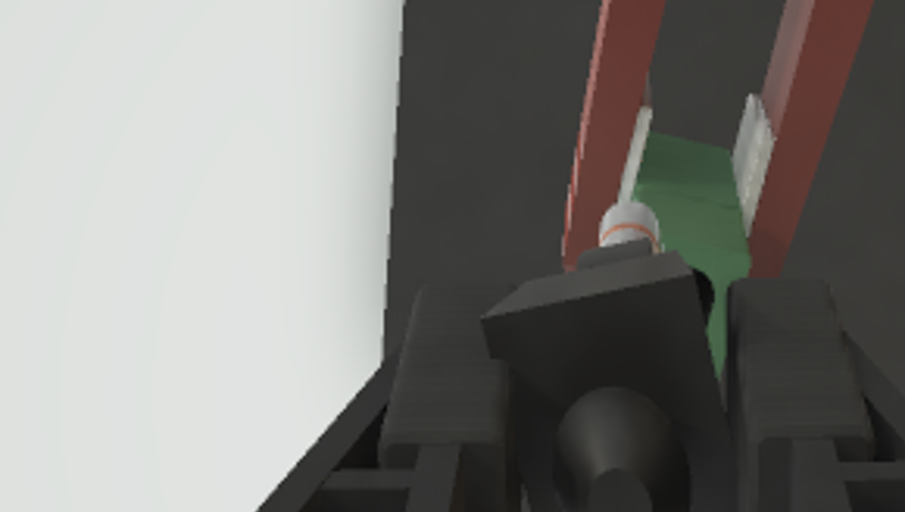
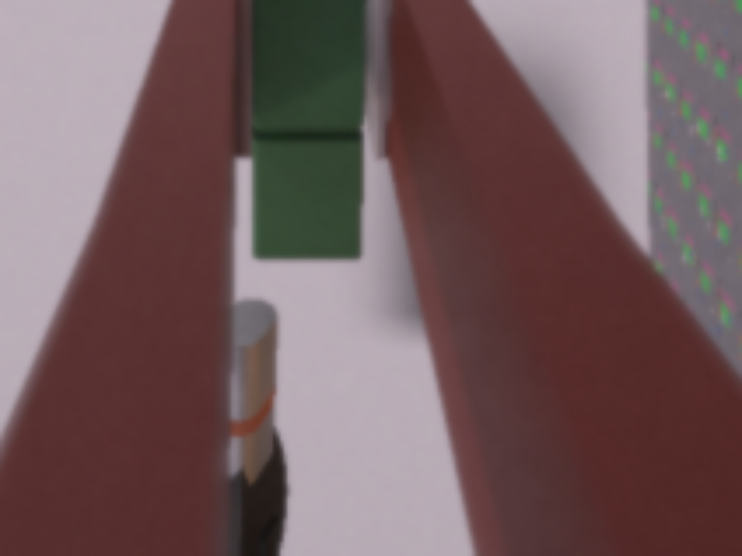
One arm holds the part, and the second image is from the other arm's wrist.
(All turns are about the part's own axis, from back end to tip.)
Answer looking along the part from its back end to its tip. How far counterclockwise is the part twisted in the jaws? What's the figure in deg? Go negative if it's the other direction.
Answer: +12
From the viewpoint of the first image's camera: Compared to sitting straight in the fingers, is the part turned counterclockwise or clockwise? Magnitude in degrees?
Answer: 12° counterclockwise
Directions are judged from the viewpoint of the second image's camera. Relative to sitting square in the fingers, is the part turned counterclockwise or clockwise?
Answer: Clockwise
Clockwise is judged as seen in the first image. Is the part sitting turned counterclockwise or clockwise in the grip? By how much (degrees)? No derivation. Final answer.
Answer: 12° counterclockwise
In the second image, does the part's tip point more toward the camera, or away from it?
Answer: Toward
